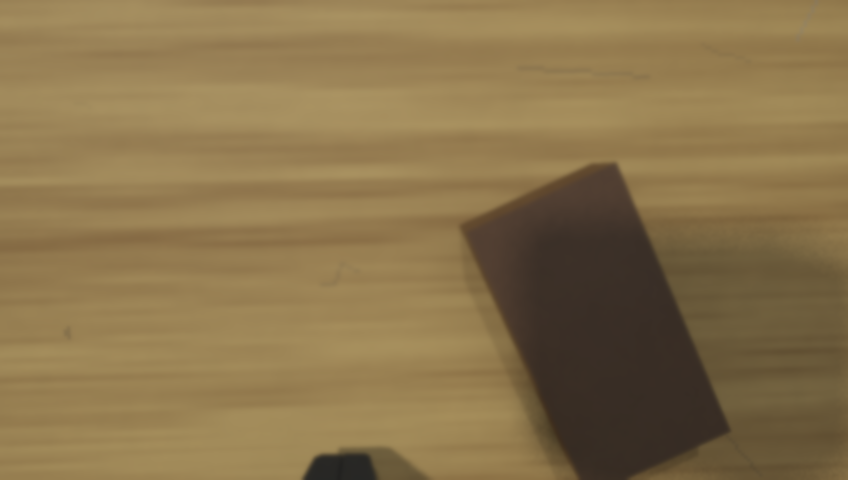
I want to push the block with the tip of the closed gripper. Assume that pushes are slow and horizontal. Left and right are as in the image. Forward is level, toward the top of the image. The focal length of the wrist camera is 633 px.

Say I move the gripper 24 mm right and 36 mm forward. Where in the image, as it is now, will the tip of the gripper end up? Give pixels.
[501, 240]

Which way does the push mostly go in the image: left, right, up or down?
up

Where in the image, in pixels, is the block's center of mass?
[589, 324]

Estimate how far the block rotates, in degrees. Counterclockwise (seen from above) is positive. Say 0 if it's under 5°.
-22
